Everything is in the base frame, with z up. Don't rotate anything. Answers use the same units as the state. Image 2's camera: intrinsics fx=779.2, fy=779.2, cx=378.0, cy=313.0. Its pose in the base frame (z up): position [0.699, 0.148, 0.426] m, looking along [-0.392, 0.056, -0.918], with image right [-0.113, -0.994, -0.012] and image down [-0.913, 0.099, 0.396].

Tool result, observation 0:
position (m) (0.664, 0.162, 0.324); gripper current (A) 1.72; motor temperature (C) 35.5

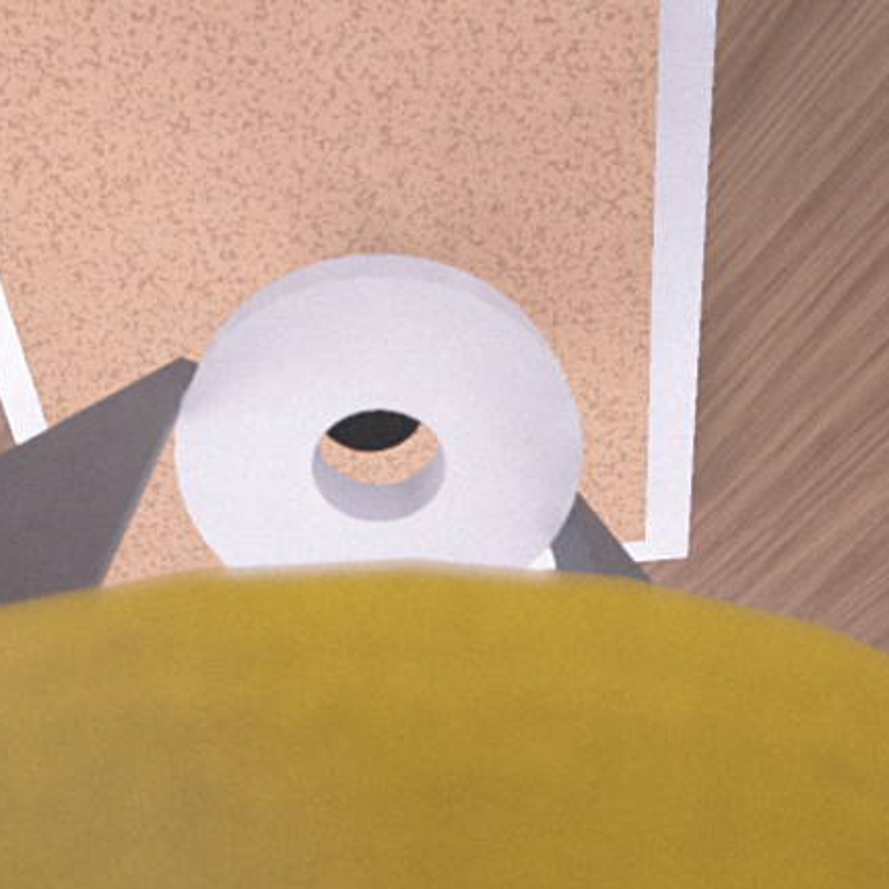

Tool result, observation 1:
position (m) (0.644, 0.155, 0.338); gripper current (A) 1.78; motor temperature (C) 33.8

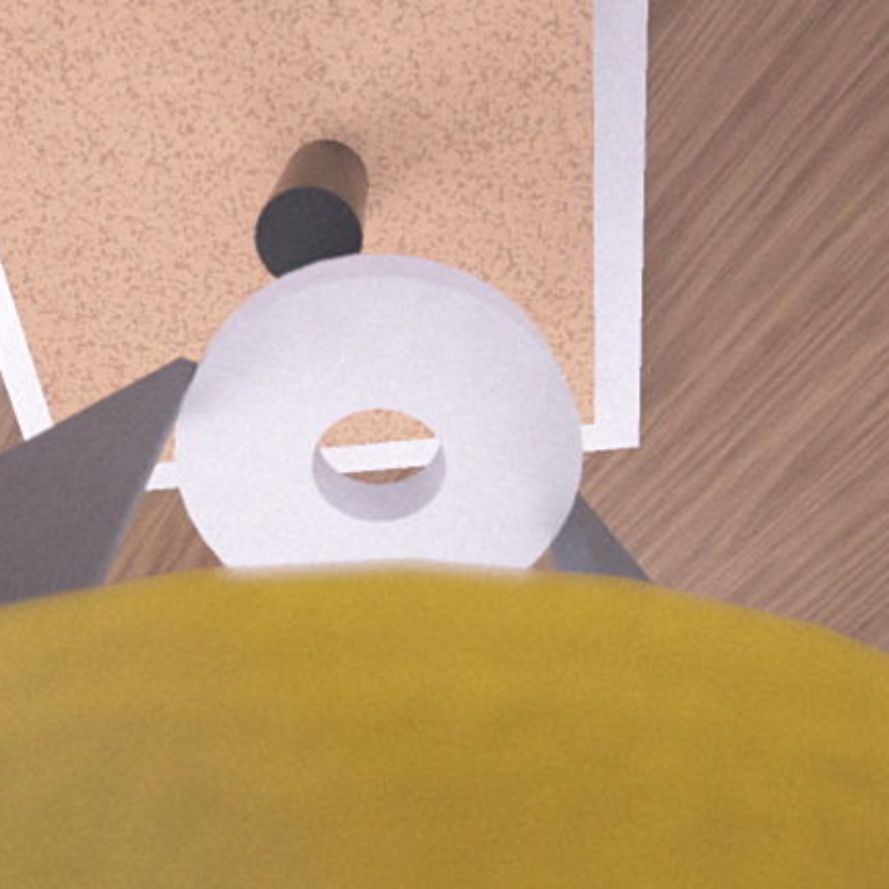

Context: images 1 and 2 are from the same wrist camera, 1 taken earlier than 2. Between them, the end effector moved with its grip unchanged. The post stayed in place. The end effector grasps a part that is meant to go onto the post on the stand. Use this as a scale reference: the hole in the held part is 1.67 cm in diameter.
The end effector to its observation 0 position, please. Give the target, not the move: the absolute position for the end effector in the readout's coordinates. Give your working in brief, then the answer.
Now at (0.644, 0.155, 0.338)
Move by (0.020, 0.007, -0.014)
x: 0.644 + 0.020 = 0.664
y: 0.155 + 0.007 = 0.162
z: 0.338 - 0.014 = 0.324
Answer: (0.664, 0.162, 0.324)
